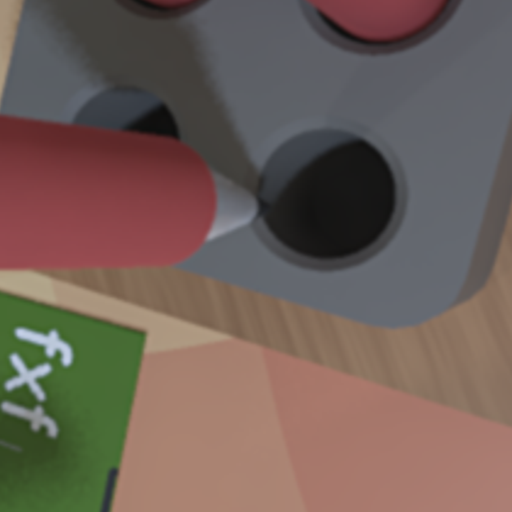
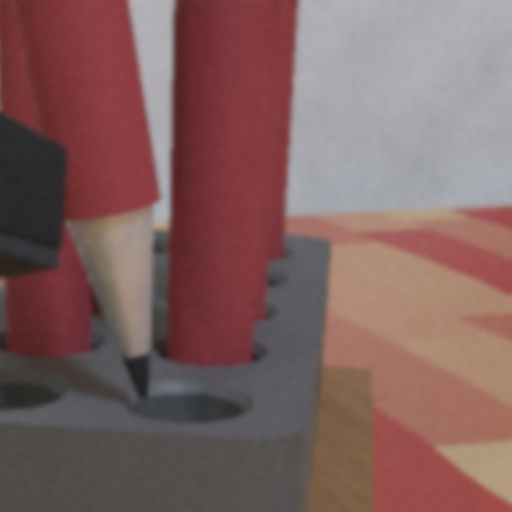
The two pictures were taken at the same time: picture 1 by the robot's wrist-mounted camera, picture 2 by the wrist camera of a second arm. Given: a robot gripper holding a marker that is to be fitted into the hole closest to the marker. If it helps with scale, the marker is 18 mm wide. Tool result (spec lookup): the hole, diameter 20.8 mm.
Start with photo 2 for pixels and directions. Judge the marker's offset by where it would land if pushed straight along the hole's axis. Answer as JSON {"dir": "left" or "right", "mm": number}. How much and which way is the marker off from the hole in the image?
{"dir": "left", "mm": 8}
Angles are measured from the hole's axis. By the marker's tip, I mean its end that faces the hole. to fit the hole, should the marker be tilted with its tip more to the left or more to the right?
left
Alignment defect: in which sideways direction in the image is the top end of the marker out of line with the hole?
Left
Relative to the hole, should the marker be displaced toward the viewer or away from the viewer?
Away from the viewer
